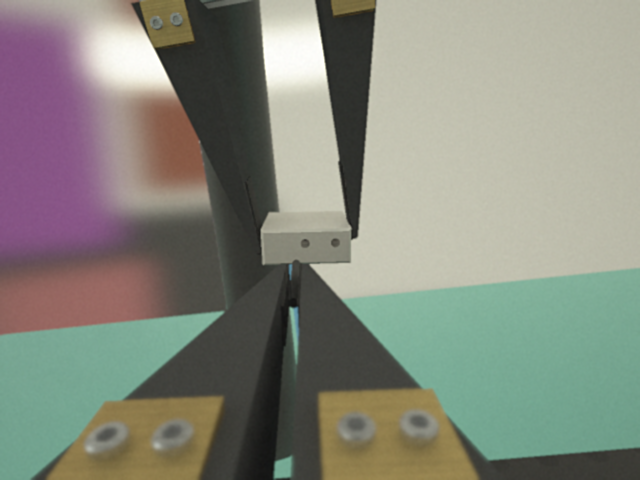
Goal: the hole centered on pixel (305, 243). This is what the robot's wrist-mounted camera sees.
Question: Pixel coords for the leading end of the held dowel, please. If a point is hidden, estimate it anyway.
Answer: (296, 263)
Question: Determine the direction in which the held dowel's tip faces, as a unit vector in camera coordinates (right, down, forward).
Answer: [-0.04, -0.27, 0.96]
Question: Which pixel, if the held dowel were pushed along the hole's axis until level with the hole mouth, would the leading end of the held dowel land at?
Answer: (296, 258)
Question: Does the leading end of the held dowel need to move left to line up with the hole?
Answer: No
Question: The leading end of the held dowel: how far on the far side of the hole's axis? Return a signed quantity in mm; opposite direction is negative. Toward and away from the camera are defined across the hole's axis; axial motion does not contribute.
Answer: 8
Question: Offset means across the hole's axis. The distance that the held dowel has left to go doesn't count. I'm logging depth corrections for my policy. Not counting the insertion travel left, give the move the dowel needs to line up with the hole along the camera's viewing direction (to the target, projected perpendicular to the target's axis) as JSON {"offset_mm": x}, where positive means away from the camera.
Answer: {"offset_mm": -8}
